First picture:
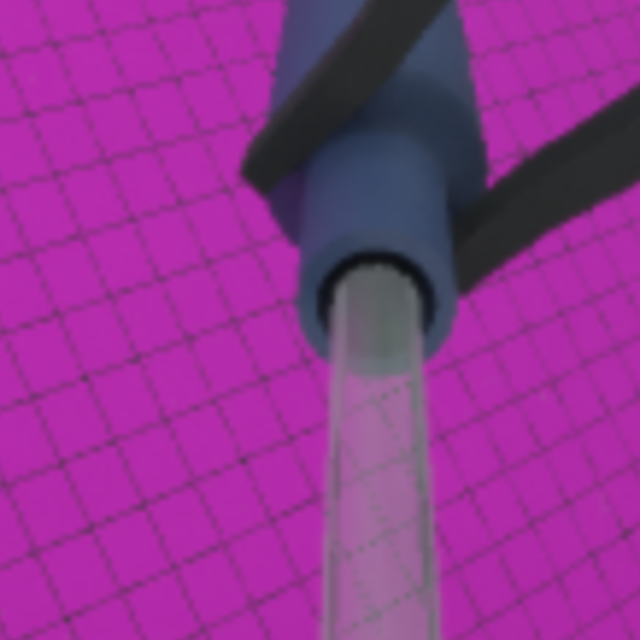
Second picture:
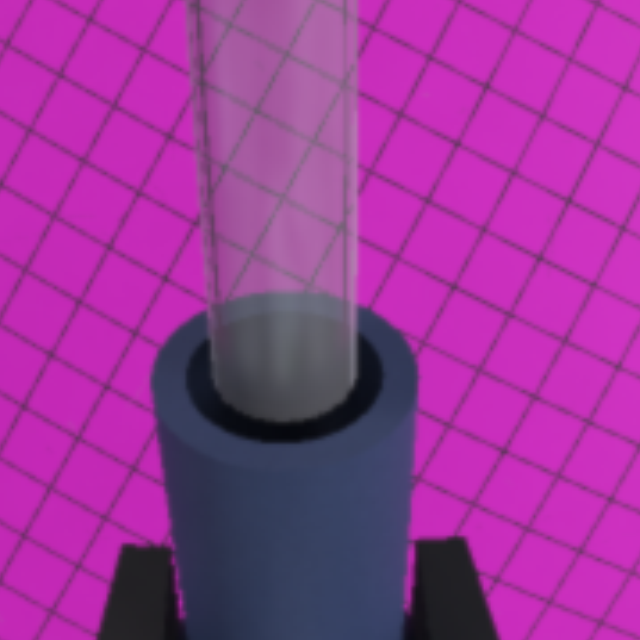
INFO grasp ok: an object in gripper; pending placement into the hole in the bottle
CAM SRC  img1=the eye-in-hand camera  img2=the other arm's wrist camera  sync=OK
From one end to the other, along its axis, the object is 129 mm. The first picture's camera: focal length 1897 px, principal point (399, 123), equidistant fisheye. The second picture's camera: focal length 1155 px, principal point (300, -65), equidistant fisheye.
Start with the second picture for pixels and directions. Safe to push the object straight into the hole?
Yes. It's lined up and straight, so slide it straight in.
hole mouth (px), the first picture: (376, 304)
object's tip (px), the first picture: (376, 305)
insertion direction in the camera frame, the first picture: [-0.02, -0.31, 0.95]
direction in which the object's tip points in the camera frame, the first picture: [-0.02, -0.31, 0.95]
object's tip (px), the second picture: (284, 371)
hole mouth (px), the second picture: (284, 373)
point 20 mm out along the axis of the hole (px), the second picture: (274, 92)
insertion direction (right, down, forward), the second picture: [0.02, 0.93, 0.36]
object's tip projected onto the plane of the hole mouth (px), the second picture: (284, 373)
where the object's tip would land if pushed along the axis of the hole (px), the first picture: (376, 304)
